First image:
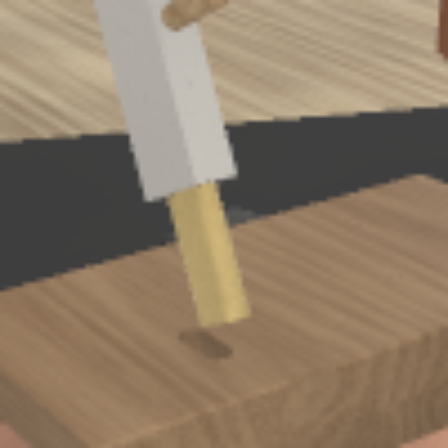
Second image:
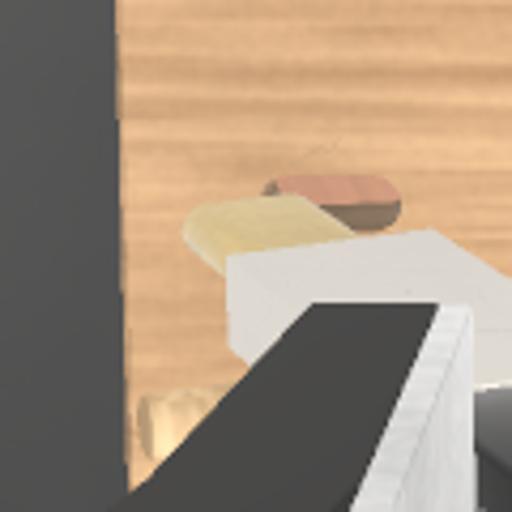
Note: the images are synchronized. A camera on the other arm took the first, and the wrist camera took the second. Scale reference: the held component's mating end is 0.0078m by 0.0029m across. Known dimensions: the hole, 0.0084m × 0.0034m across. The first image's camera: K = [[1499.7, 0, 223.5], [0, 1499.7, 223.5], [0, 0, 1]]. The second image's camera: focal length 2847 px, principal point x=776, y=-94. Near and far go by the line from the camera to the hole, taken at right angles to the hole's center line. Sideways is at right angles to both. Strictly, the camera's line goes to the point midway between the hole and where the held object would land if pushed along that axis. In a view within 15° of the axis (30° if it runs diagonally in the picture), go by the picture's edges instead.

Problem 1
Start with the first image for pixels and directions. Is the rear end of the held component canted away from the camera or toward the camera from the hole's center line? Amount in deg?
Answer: 23° away

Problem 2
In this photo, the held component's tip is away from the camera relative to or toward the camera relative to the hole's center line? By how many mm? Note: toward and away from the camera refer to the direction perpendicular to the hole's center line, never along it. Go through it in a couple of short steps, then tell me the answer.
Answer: The first image: tip at x=225, y=321, hole at x=205, y=344
The second image: tip at x=246, y=222, hole at x=330, y=204
Let g be the gap along the axis, d the offset away from the first image's camera, and s the offset to the right in the first image
s ≈ 2.2 mm
In the first image it looks 2.2 mm out along the axis: 0.89 g + 0.45 d = 2.2
In the second image it looks -3.9 mm across the axis (right is positive): 0.99 d - 0.1 s = -3.9
Solving: g = 4.4 mm, d = -3.7 mm
Answer: 3.7 mm toward

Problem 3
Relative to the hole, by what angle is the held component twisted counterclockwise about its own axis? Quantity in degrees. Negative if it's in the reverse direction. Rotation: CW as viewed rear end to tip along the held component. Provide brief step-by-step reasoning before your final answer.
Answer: Across its tip, its midline runs from x=213, y=324 to x=237, y=318
Matched to the hole, that would run from x=213, y=324 to x=237, y=318
So it's rolled about 0°
Answer: 0

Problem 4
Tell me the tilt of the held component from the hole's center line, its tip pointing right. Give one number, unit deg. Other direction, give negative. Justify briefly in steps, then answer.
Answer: Tip at x=225, y=321
30 mm back along its center line: x=153, y=45
If it were straight, that would be at x=215, y=43
The difference has a component of 63.4 px left
At about 9.88 px/mm, that's 63.4 / 9.88 = 6.4 mm
Its rear end leans asin(6.4 / 30) = 12° that way, so its tip points right
Answer: 12
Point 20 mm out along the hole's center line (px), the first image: x=197, y=170
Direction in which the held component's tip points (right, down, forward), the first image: [0.25, 0.97, -0.02]
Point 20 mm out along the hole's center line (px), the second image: x=286, y=295
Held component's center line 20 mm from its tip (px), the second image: x=368, y=314
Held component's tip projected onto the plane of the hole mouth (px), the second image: x=257, y=204
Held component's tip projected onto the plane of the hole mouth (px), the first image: x=226, y=358

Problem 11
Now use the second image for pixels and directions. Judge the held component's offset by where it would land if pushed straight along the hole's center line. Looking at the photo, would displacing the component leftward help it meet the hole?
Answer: No
